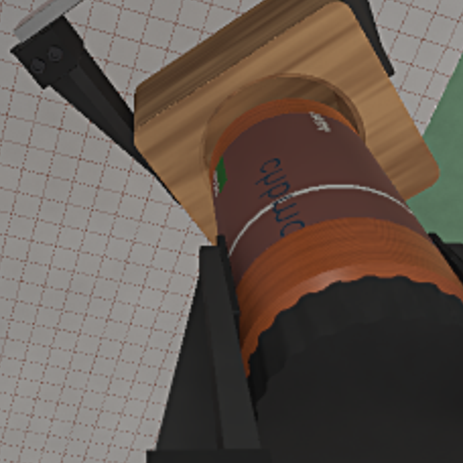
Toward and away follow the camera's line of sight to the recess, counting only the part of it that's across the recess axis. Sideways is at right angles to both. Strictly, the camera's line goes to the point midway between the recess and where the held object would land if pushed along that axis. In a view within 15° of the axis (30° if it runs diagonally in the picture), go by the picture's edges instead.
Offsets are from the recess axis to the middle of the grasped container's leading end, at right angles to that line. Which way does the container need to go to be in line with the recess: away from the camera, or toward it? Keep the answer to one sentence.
It needs to go away from the camera.

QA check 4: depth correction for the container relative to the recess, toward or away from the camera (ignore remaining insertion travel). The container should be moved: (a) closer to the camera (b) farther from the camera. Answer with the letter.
b

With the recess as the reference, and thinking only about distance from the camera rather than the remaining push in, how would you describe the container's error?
Closer to the camera than the target

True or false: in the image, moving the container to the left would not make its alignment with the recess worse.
False

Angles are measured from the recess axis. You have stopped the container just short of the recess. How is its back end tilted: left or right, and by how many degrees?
Left, 2.2°

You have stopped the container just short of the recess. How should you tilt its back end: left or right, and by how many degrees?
Right, 2.2°
